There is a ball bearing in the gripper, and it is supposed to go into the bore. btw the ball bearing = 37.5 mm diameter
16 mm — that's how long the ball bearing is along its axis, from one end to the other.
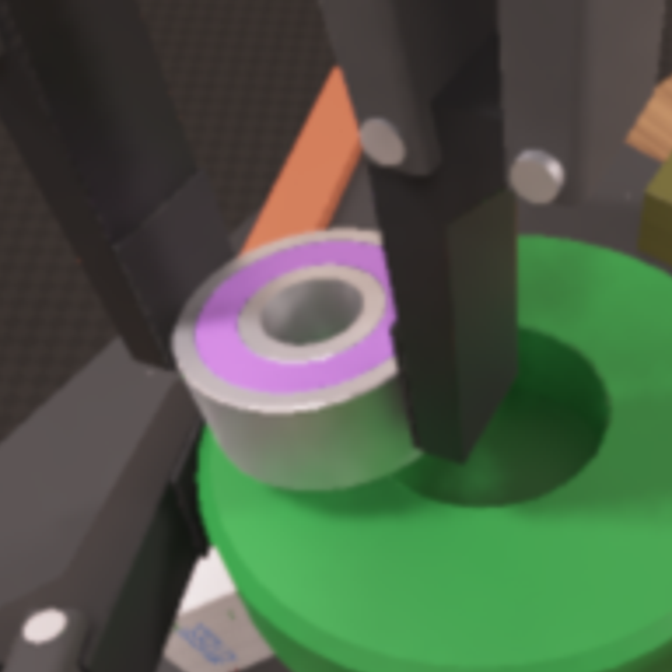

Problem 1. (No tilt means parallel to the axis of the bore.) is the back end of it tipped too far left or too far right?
left
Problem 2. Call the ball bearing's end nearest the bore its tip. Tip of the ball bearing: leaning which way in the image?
Right
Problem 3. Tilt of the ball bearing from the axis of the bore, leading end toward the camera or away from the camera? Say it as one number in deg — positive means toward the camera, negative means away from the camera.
+3
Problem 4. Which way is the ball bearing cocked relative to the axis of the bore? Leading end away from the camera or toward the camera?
toward
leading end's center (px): (341, 392)
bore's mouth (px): (488, 407)
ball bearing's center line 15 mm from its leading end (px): (314, 317)
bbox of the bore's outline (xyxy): [365, 324, 607, 505]
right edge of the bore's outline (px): (604, 387)
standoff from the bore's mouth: 6.5 mm
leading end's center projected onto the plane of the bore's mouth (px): (349, 421)
